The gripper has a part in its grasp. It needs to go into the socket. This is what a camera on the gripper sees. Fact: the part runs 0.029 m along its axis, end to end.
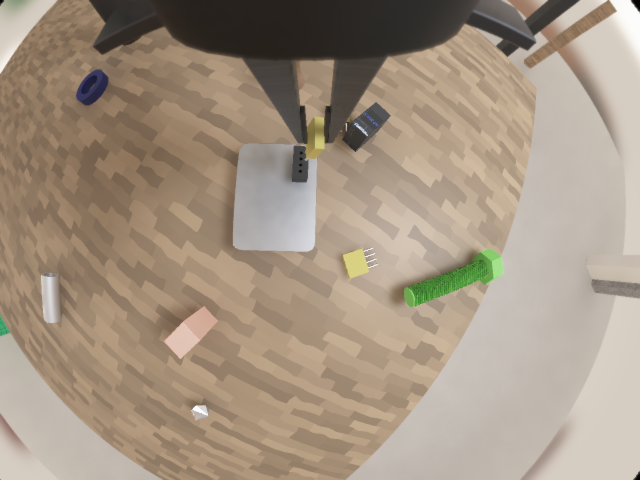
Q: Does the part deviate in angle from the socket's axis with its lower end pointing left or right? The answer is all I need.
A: left

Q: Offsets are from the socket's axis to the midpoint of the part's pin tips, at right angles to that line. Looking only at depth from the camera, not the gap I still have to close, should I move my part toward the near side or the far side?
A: Toward the near side.

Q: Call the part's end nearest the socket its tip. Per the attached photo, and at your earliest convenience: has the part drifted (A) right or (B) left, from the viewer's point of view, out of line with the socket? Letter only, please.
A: A

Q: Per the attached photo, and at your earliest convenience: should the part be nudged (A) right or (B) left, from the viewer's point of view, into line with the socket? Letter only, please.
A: B
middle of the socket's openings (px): [300, 161]
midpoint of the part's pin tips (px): [306, 149]
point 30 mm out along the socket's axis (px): [303, 146]
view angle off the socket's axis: 20°
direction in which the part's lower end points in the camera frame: [-0.31, 0.01, 0.95]
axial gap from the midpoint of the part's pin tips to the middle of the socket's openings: 20.5 mm
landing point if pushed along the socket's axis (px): [304, 159]
